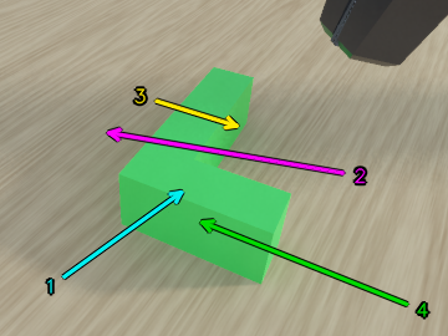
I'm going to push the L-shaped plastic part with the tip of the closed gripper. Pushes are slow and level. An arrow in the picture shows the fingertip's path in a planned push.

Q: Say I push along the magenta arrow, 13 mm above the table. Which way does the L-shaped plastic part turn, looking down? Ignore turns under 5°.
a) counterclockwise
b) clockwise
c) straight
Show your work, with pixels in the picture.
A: The push goes from (342, 172) to (109, 132).
In the picture, it goes mostly left.
The center of mass is at (201, 163).
The push's line passes above the center of mass.
Pushing left, above the center of mass, turns it counterclockwise.
Answer: a
